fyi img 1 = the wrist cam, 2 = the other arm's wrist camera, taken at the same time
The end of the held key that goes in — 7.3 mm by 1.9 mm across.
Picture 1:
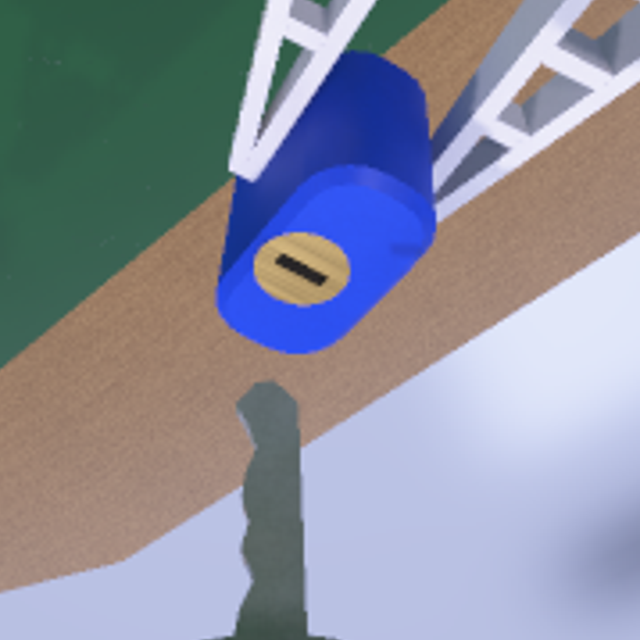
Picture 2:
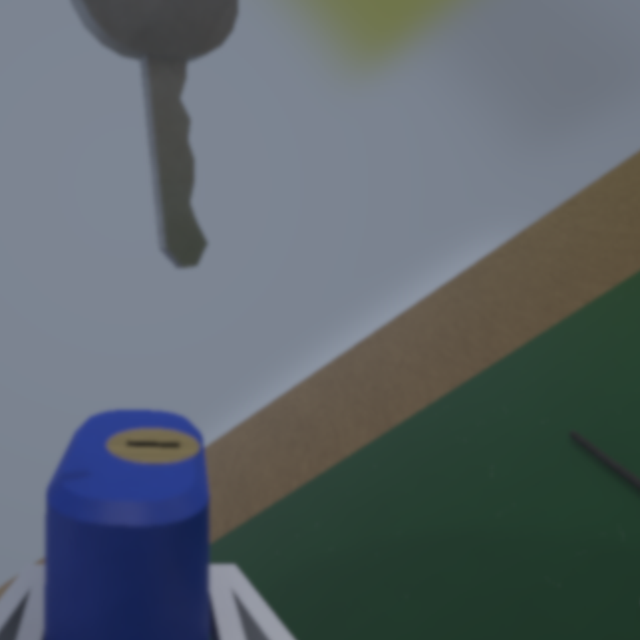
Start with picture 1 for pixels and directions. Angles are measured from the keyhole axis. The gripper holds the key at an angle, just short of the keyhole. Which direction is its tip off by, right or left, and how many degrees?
Left, 5 degrees
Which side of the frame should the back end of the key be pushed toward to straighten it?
Left
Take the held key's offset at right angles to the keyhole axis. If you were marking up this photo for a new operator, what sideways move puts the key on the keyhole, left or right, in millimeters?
Right, 3 mm
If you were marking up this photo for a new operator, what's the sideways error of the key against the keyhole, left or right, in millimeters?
Left, 3 mm
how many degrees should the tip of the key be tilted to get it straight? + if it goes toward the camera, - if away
-3°
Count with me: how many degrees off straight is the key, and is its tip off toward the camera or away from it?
3 degrees, toward the camera.
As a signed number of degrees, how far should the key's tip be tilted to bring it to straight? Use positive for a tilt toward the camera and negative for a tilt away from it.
-3°
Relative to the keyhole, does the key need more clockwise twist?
Yes.
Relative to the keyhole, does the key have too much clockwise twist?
No.
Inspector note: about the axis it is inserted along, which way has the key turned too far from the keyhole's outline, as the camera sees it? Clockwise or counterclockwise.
counterclockwise
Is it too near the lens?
Yes
